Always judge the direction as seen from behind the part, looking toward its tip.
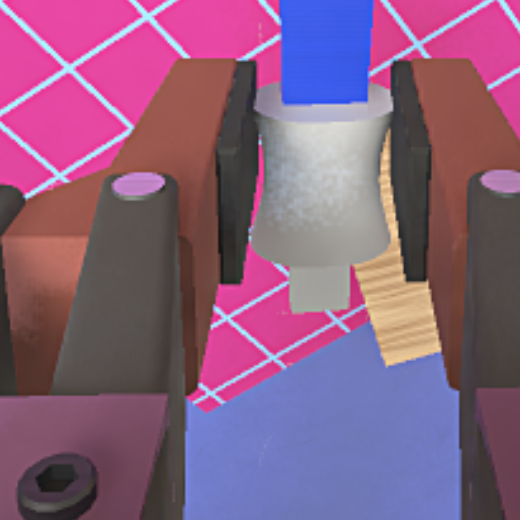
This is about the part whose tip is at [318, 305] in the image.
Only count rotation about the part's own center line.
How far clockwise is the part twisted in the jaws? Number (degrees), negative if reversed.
-7

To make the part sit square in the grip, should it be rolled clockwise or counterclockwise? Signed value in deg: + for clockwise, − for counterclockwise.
7
